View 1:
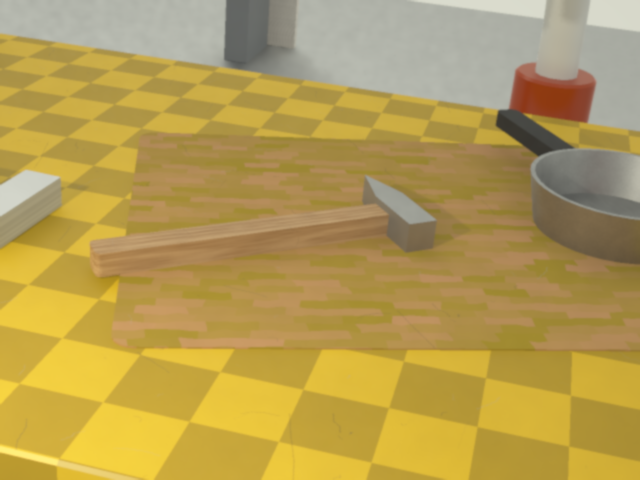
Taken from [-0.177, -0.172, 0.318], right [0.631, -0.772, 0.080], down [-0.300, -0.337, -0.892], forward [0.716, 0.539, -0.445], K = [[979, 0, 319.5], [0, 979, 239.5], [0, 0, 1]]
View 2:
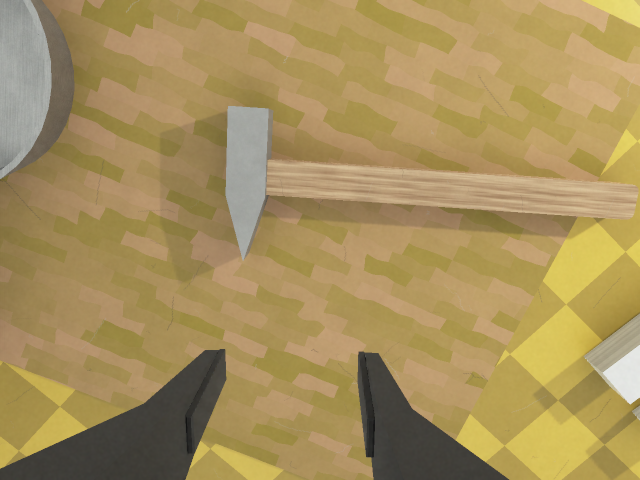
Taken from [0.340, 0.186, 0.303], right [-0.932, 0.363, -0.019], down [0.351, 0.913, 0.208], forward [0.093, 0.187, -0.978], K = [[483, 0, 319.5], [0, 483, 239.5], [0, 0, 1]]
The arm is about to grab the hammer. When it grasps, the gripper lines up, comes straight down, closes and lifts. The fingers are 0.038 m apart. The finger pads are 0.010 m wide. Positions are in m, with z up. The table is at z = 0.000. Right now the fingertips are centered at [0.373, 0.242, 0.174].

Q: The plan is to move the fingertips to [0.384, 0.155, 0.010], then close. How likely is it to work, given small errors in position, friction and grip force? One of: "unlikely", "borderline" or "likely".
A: borderline
